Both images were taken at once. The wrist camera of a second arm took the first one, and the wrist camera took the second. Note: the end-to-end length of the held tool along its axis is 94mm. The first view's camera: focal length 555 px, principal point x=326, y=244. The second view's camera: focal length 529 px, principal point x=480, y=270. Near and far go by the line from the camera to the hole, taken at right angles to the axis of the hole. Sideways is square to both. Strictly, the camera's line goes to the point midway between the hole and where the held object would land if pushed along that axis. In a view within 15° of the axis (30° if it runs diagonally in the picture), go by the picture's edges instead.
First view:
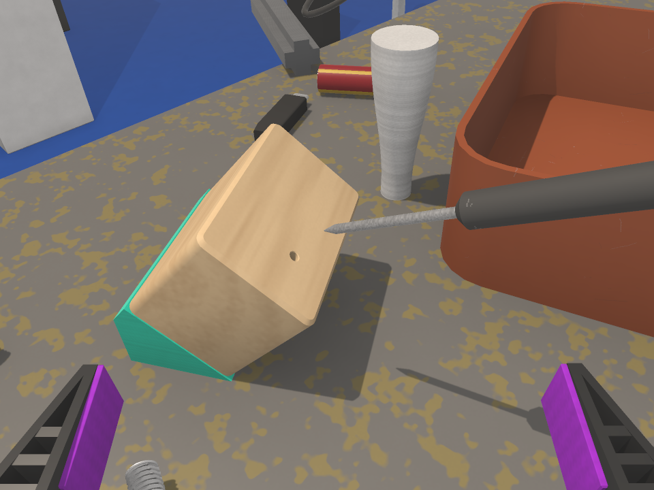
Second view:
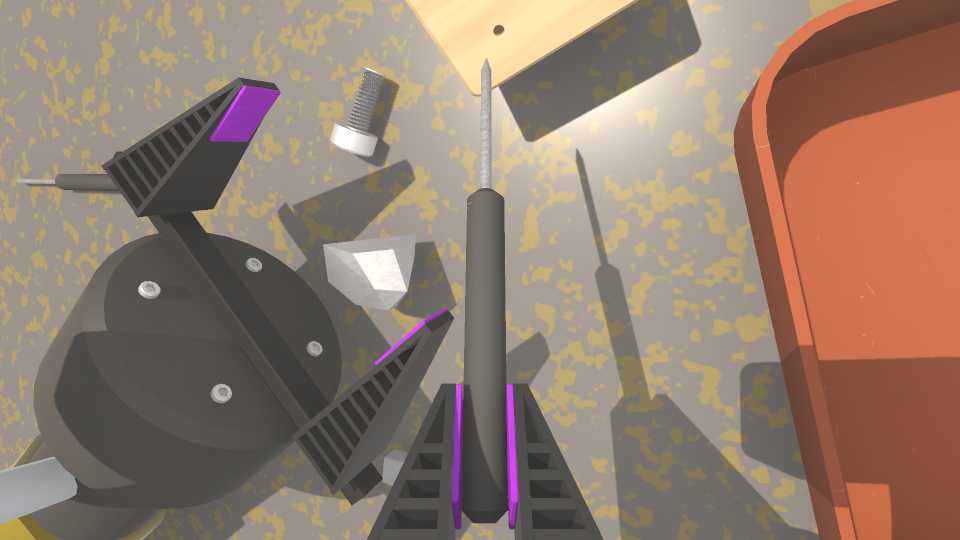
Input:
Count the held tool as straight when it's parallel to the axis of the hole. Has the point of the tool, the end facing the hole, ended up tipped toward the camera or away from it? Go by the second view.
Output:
Toward the camera
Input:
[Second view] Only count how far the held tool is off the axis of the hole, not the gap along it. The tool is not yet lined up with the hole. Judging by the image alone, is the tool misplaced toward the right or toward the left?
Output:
Toward the left
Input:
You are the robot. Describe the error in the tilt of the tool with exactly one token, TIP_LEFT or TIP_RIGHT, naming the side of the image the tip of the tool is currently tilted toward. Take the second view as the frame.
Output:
TIP_RIGHT
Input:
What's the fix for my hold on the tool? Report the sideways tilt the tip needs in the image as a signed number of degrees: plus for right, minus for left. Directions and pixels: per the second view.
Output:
-2°
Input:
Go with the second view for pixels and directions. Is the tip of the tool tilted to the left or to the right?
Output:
The tip is tilted to the right.
